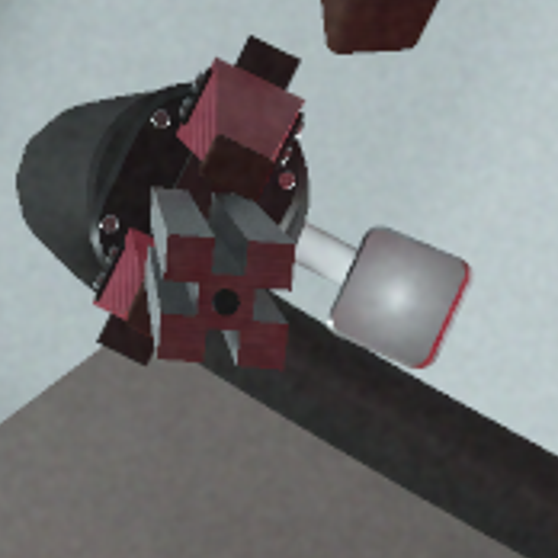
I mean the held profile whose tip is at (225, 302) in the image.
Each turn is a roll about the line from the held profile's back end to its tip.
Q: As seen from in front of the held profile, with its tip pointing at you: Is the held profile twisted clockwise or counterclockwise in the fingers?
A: Counterclockwise
